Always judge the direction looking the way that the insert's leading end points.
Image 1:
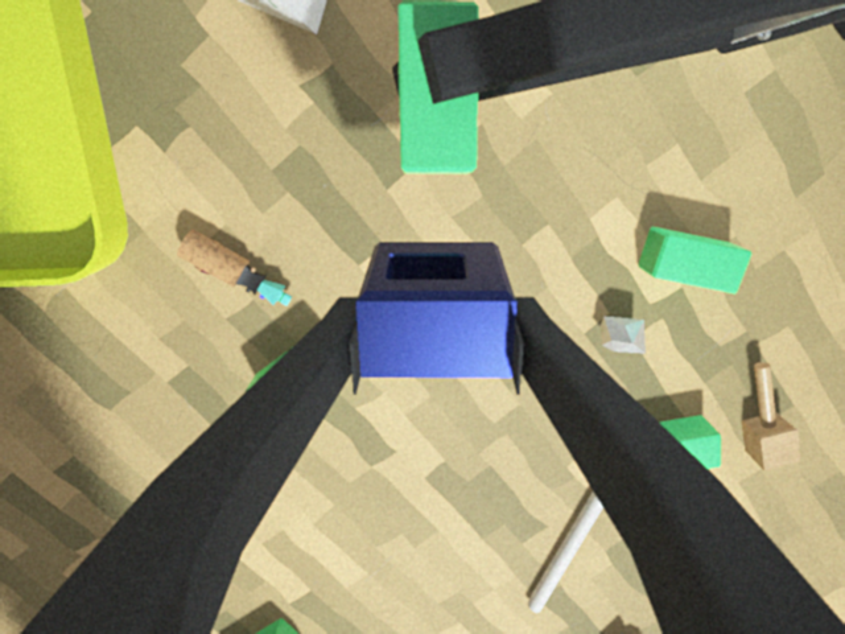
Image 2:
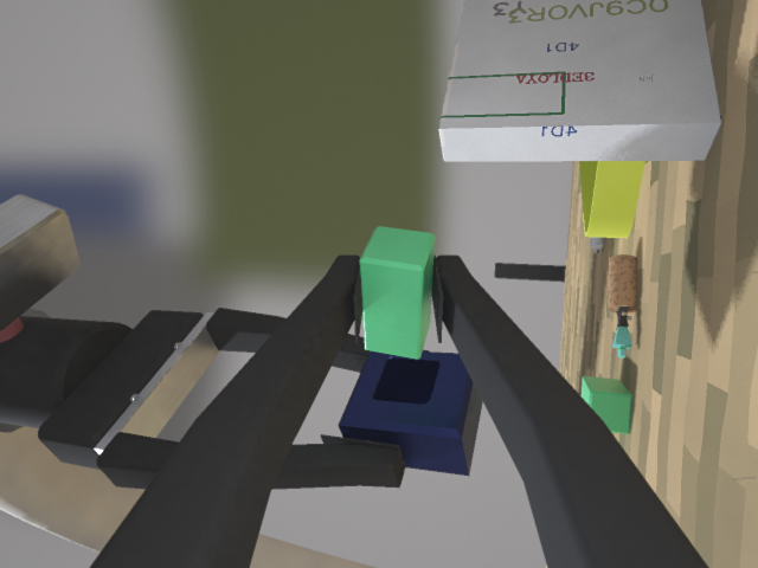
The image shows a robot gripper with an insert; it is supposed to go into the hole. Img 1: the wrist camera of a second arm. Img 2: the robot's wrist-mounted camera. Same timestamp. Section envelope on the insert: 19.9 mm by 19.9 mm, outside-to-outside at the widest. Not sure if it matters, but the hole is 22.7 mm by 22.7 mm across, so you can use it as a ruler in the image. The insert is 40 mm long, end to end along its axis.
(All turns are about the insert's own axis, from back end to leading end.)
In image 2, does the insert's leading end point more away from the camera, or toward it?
Away
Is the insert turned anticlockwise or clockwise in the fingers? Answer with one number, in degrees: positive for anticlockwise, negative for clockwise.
-14
